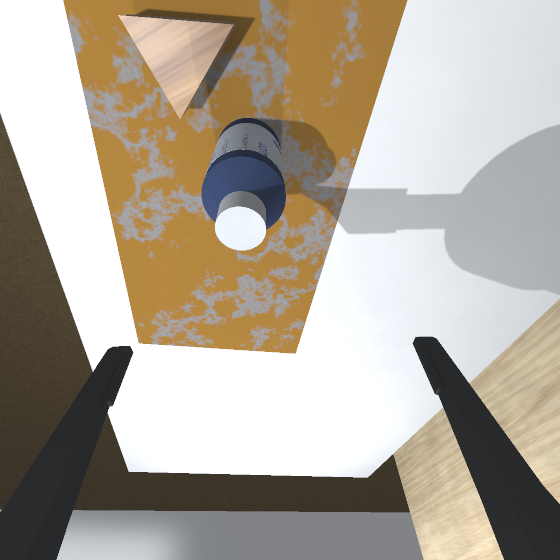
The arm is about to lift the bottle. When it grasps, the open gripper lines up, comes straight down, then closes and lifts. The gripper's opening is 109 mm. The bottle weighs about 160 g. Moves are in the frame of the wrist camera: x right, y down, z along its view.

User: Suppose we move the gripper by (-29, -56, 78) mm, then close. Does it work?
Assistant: No
